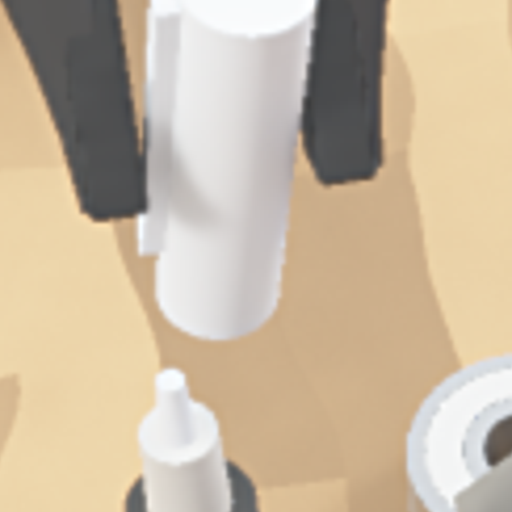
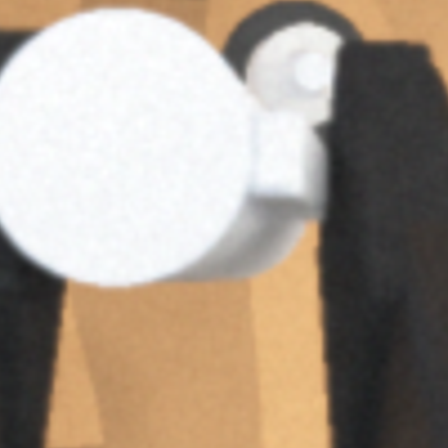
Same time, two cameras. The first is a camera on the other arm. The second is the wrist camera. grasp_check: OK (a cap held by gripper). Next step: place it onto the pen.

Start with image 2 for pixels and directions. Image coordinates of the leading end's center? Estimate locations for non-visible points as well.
x=228, y=197

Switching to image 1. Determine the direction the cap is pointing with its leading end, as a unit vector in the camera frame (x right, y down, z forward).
[-0.10, 0.68, 0.73]

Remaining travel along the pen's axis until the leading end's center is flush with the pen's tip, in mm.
1.2 mm

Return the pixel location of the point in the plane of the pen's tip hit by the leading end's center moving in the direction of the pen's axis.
x=218, y=298

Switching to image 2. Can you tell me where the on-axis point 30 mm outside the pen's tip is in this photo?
x=350, y=56

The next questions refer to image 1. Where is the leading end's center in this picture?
x=217, y=291

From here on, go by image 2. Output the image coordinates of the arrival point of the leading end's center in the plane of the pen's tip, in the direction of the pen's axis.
x=228, y=196

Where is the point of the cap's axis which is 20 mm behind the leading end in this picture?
x=195, y=182

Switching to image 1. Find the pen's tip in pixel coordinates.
x=170, y=380

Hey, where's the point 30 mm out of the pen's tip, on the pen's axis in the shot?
x=139, y=187

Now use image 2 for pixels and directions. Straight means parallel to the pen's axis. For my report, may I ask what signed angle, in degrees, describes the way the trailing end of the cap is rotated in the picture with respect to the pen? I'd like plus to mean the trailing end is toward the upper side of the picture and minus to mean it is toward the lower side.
+5.8°

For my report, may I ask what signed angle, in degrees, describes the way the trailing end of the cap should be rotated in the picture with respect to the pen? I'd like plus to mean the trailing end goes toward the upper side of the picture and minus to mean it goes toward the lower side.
-5.8°

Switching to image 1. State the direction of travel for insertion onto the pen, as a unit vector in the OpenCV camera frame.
[0.05, 0.73, 0.68]

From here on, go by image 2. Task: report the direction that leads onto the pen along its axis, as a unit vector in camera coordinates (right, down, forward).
[-0.02, -0.04, 1.00]

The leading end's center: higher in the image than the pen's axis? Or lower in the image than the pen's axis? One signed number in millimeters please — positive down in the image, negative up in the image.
+10.2

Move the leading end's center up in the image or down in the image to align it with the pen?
Up

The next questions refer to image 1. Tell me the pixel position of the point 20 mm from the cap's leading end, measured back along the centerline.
x=228, y=175

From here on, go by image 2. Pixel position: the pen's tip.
x=313, y=71
